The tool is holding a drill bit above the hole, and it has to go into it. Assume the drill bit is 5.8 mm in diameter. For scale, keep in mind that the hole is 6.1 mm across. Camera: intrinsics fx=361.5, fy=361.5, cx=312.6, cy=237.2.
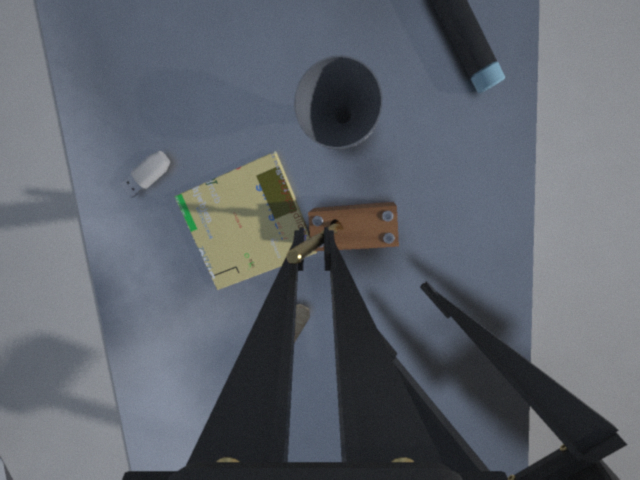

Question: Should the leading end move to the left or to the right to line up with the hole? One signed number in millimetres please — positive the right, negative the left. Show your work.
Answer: Leading end at (340, 225), hole at (335, 224)
Gap along the axis ≈ 1.1 mm
Pushed straight in, it lands at (340, 225)
Its miss has a component of 5.1 px to the right
Scale that way ≈ 1.69 px/mm
Offset = 5.1 / 1.69 = 3.0 mm
Answer: -3.0
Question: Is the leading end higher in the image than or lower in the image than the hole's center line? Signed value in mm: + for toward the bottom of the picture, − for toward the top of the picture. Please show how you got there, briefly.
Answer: Leading end at (340, 225), hole at (335, 224)
Gap along the axis ≈ 1.1 mm
Pushed straight in, it lands at (340, 225)
Its miss has a component of 1.0 px toward the bottom of the picture
Scale that way ≈ 1.67 px/mm
Offset = 1.0 / 1.67 = 0.6 mm
Answer: 0.6
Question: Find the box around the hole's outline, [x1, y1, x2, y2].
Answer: [329, 219, 340, 229]
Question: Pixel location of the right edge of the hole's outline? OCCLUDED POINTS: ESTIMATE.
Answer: (340, 224)
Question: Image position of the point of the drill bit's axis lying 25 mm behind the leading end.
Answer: (328, 233)
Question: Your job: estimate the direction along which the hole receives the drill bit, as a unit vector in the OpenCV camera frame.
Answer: [0.14, -0.19, 0.97]
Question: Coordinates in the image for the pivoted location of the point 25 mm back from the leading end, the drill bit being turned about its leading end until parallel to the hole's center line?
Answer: (336, 233)
